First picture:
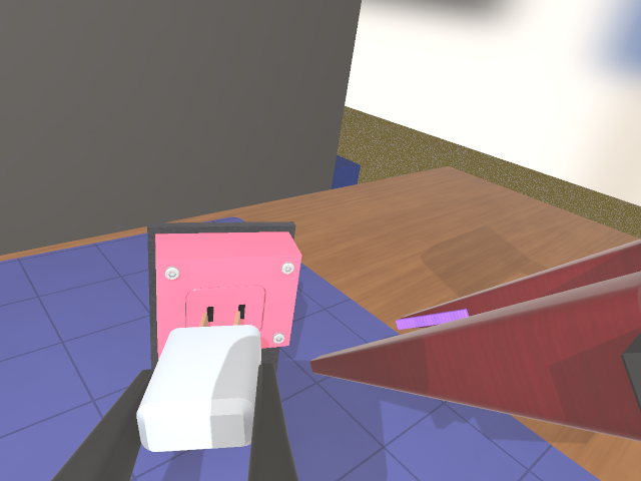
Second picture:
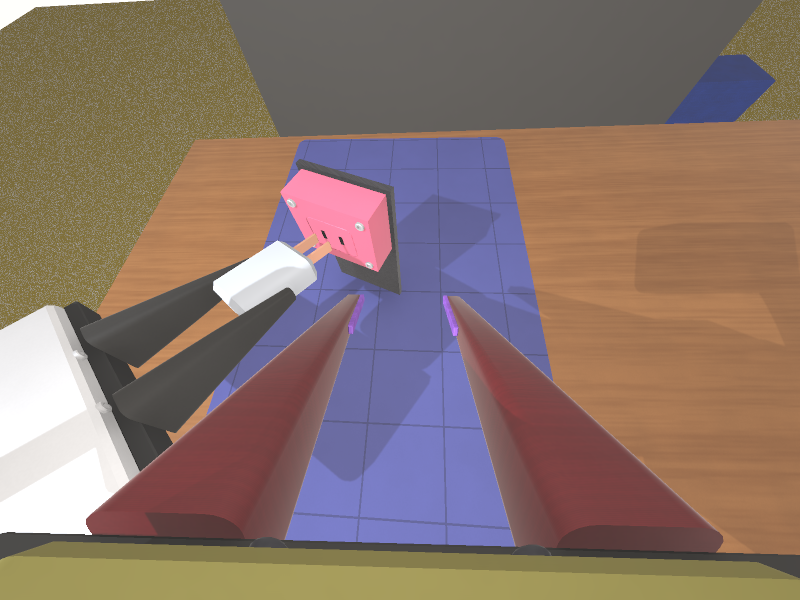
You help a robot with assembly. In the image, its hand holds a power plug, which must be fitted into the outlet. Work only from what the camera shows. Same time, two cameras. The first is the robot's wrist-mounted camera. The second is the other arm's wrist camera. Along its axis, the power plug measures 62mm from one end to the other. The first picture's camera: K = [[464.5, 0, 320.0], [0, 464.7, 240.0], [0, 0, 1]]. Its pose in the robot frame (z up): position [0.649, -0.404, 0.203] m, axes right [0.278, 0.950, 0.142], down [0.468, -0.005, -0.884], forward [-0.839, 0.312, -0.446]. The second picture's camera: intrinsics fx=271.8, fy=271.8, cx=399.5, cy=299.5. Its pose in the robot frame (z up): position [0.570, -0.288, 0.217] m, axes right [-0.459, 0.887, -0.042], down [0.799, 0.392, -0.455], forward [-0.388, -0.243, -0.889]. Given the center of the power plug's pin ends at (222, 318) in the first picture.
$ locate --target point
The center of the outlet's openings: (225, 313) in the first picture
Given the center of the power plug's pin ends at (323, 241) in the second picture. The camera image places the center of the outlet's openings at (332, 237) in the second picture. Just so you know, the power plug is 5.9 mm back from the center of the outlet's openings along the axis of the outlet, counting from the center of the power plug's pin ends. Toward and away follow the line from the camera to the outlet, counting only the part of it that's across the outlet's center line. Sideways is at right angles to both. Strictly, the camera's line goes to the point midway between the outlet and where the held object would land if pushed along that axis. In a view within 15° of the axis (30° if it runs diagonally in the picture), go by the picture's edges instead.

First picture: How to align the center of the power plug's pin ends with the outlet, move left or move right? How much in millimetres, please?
1.8 mm right
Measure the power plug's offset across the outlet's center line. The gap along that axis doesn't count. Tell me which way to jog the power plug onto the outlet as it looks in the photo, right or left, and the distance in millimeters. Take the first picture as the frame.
Right, 1.8 millimeters
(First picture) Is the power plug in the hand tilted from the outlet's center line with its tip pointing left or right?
Right
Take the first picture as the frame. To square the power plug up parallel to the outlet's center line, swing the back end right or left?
Right
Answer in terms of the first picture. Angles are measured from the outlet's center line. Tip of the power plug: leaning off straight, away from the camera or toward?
Away
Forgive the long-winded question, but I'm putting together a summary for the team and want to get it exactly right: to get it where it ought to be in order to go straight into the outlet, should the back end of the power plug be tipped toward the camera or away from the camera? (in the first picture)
Away
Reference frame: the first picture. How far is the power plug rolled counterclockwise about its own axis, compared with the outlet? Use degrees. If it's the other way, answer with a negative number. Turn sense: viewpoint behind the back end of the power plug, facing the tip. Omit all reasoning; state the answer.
+6.9
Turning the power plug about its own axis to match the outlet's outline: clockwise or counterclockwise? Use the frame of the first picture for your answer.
Clockwise
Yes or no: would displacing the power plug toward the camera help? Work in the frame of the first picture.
No
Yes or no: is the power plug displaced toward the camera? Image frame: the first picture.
Yes
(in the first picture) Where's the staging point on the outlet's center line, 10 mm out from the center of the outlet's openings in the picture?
(229, 328)
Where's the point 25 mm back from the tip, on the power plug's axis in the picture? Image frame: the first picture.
(214, 354)
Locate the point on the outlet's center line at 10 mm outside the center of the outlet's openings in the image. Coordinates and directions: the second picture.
(324, 249)
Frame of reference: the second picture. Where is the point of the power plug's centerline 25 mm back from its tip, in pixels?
(289, 265)
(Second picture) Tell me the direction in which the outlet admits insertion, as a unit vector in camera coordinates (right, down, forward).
[0.43, -0.81, 0.40]
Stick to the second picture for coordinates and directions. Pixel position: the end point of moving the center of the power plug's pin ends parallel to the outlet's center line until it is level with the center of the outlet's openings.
(328, 234)
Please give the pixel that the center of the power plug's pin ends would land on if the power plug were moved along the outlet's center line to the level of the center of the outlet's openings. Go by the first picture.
(220, 309)
